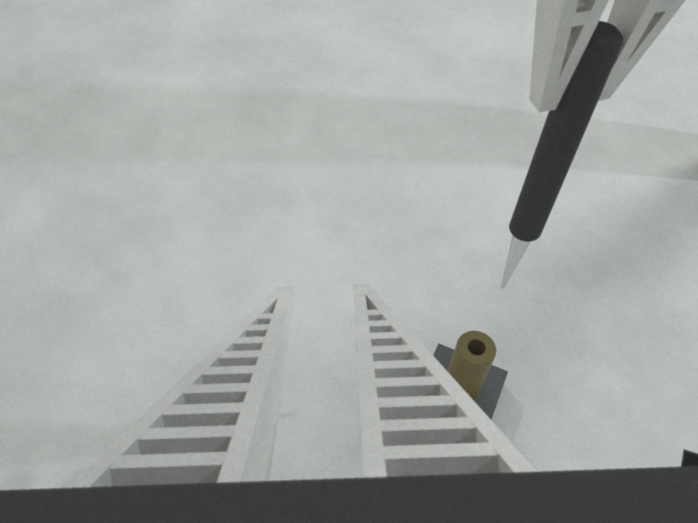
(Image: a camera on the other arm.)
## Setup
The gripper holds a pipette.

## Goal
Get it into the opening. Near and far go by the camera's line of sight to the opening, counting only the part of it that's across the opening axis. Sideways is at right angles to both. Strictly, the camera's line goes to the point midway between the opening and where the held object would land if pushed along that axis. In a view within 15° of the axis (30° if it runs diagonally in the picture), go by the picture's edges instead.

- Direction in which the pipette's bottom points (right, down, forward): [-0.01, 0.56, 0.83]
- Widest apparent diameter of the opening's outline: 19 px
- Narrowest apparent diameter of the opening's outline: 15 px
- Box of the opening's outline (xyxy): [467, 339, 485, 355]
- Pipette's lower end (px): [502, 287]

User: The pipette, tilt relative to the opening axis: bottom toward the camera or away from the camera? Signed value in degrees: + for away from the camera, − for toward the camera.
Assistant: 3.6

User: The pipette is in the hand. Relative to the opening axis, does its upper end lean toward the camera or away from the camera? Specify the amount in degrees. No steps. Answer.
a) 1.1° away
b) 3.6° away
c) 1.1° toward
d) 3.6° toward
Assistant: d
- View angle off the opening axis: 32.1°
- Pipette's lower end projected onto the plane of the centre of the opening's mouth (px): [478, 348]

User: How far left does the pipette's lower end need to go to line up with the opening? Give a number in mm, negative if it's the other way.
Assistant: 1

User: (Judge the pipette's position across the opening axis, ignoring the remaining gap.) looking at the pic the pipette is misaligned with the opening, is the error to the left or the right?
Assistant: to the right
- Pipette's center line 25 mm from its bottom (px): [519, 244]
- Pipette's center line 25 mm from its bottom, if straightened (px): [520, 241]
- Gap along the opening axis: 42 mm
